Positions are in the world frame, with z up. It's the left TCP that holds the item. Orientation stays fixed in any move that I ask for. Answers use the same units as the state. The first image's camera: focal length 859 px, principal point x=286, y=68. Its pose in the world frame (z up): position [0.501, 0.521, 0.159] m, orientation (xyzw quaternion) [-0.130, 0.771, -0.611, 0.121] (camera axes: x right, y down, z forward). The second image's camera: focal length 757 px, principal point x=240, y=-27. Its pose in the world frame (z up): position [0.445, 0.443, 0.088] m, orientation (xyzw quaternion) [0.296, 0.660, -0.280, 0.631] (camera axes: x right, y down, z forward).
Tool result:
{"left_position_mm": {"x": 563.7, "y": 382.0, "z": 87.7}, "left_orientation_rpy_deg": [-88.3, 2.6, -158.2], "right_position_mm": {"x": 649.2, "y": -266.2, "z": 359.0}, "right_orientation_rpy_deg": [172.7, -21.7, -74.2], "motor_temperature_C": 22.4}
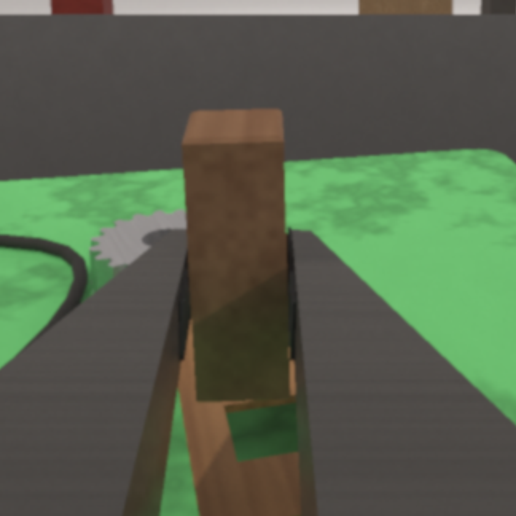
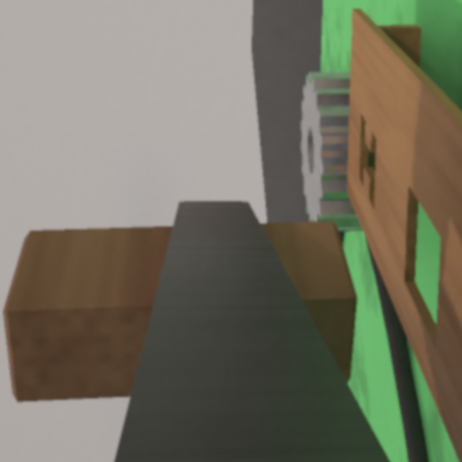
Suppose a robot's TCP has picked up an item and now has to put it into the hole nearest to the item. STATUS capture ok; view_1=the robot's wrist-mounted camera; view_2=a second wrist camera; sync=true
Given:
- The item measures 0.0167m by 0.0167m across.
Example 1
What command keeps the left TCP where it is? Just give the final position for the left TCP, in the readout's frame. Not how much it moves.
{"x": 563.7, "y": 382.0, "z": 87.7}
